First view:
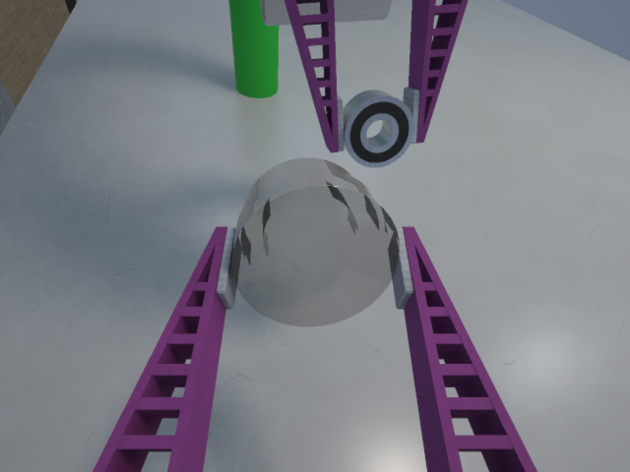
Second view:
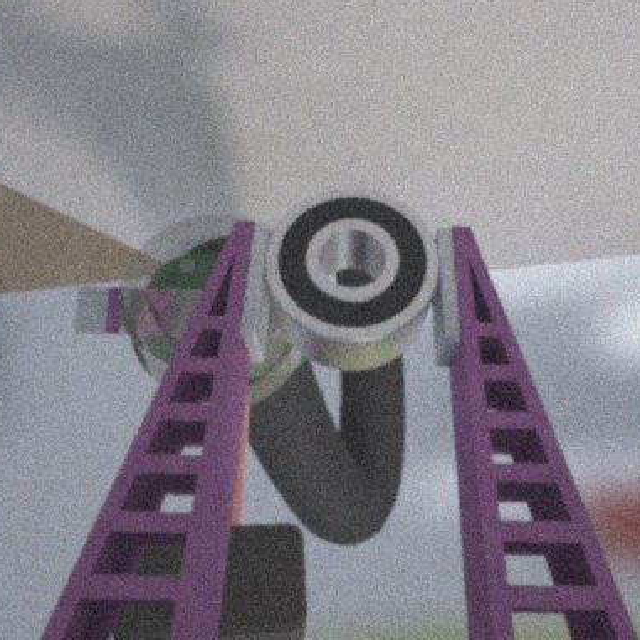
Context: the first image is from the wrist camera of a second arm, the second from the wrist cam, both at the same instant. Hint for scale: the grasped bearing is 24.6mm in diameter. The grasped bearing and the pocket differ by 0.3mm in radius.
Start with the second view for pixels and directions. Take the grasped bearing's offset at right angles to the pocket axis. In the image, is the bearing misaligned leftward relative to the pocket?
No

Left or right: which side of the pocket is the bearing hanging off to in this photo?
right

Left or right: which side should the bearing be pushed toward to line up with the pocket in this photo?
left

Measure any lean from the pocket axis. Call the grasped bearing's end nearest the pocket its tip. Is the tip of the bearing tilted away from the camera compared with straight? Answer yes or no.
yes

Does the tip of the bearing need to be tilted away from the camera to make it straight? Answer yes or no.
no

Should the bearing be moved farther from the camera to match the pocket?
Yes

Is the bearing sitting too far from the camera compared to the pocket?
No

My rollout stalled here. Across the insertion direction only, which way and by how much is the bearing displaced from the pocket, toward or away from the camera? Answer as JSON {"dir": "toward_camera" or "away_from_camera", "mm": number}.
{"dir": "toward_camera", "mm": 23.1}
